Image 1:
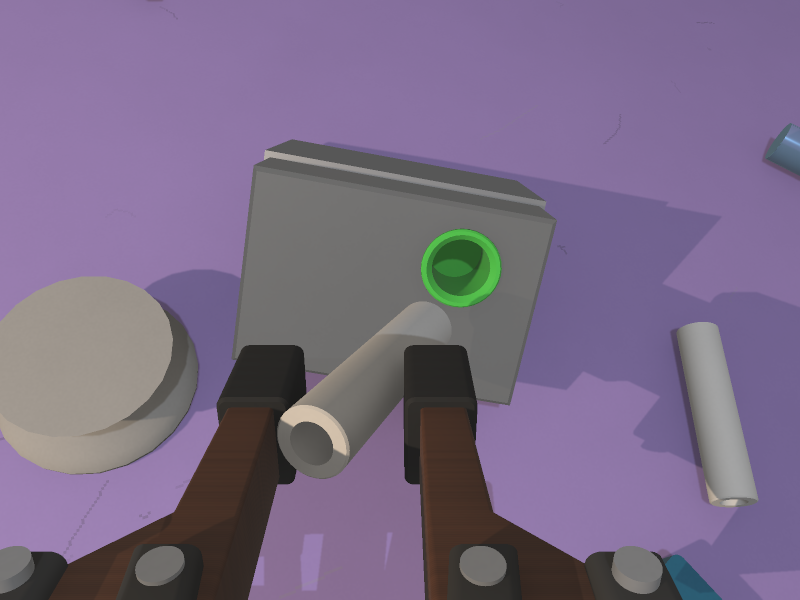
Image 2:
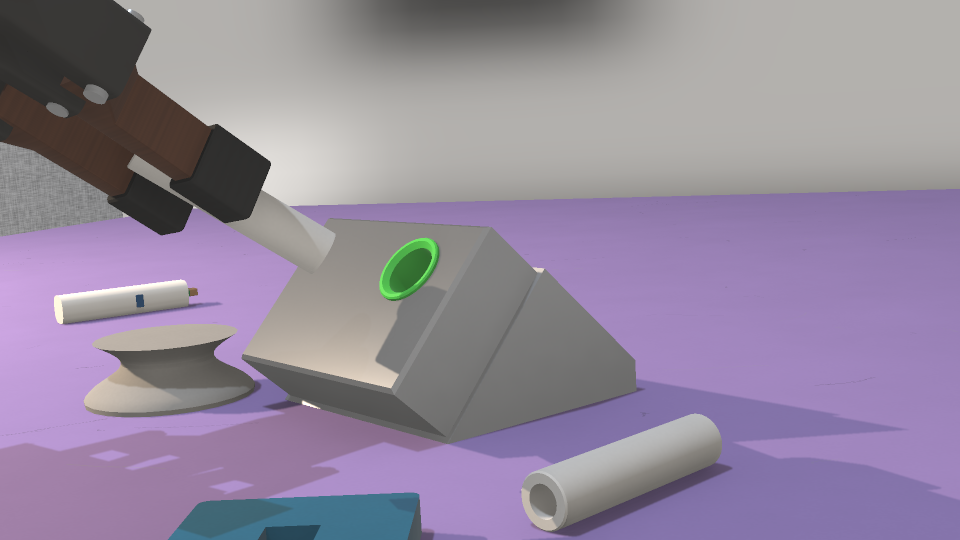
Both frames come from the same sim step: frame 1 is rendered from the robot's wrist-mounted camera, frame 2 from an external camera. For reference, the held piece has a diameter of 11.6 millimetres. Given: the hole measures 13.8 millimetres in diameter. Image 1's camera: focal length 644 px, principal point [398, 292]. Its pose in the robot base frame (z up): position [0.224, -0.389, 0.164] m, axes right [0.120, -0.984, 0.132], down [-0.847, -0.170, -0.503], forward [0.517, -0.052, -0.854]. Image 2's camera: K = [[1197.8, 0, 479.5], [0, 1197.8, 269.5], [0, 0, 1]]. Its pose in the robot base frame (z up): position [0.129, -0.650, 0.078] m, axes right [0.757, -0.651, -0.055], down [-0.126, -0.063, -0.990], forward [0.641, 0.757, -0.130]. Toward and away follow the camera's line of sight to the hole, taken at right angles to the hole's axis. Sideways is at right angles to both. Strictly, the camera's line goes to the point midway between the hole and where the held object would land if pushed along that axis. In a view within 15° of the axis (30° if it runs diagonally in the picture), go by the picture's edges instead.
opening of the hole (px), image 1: [461, 269]
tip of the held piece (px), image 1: [425, 327]
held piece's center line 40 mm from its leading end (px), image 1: [342, 412]
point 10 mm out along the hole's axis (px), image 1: [465, 281]
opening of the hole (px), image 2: [407, 267]
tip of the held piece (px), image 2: [322, 253]
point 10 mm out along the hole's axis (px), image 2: [381, 243]
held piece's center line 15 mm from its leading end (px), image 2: [269, 222]
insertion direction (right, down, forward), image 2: [0.60, 0.57, 0.56]
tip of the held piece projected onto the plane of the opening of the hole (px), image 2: [371, 295]
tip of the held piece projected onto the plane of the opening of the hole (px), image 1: [422, 301]
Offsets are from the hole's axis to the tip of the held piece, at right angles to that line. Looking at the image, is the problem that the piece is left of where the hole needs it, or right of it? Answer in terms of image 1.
It's left of it.
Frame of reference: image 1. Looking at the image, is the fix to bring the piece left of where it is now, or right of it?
The fix is to bring it right.
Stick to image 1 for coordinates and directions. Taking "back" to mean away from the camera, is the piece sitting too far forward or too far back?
too far back
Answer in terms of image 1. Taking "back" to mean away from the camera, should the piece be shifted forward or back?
forward
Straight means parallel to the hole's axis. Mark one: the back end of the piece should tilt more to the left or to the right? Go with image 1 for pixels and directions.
right
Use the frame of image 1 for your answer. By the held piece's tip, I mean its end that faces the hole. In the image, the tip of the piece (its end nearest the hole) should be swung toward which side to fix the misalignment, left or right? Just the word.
left
